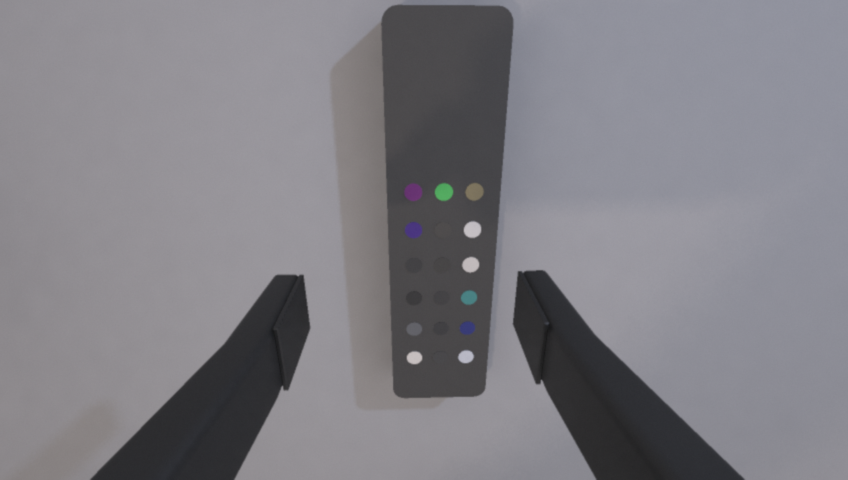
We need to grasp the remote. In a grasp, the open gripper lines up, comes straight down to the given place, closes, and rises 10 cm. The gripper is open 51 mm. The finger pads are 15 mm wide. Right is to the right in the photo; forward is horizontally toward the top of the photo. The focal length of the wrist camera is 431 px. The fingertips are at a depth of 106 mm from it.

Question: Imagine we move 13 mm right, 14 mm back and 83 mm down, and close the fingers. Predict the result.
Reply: It's held firmly, and lifts cleanly.

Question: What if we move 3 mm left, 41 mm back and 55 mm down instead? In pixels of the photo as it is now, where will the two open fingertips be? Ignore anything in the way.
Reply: (340, 317) and (467, 315)

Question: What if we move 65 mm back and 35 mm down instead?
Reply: (346, 400) and (479, 396)

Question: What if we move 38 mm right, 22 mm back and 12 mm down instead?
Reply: (453, 344) and (625, 340)

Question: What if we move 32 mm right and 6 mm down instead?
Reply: (436, 287) and (630, 284)

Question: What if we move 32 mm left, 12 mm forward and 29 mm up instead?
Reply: (70, 331) and (372, 325)

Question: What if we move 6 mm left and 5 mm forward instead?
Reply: (281, 285) and (493, 282)

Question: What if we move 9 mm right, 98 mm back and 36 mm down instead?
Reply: (374, 459) and (497, 456)
